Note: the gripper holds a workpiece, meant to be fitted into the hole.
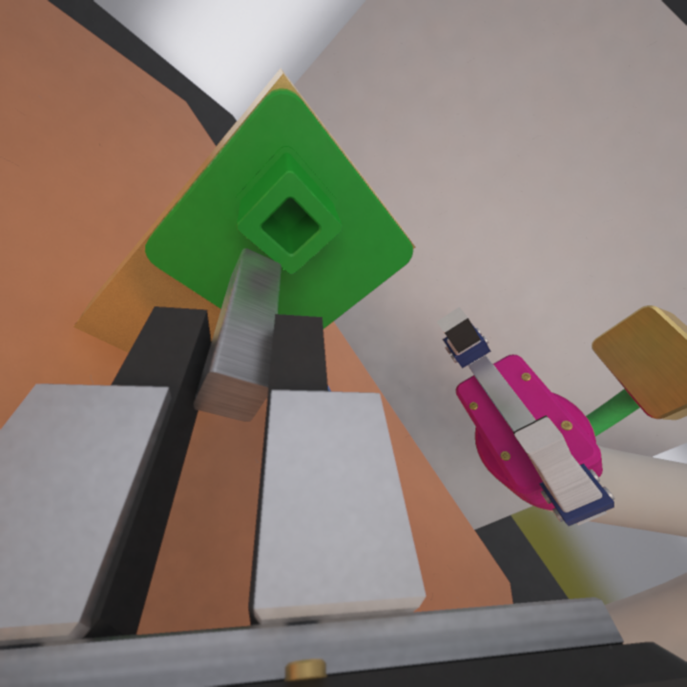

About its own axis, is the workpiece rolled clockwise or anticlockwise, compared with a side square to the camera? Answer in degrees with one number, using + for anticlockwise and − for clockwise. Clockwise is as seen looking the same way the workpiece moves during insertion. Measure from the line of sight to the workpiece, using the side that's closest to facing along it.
-12
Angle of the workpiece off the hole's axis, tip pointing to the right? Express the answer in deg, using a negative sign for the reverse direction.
4
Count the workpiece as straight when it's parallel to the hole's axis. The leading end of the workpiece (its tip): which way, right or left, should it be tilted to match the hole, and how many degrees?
Left, 4°
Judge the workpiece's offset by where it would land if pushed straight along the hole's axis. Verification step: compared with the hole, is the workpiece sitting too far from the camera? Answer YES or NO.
YES
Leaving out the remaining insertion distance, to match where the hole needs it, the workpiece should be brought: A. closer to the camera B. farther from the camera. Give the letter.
A
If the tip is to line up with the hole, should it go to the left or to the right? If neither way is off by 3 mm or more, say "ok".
right
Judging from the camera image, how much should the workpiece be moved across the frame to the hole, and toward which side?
13.4 mm toward the right
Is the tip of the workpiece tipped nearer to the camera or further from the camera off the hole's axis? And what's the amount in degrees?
0 degrees
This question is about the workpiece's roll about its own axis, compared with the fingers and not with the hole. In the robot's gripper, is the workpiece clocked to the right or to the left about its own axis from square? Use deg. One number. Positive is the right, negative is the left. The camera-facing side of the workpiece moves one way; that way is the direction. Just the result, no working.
22
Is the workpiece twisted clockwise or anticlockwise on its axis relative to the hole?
anticlockwise
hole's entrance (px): x=290, y=228
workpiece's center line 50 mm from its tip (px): x=238, y=362
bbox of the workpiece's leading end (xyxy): [229, 246, 282, 294]
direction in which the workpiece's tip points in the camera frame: [-0.09, -0.66, 0.74]
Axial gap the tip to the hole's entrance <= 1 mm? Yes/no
yes
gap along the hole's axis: 0.8 mm
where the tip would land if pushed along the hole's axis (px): x=256, y=271
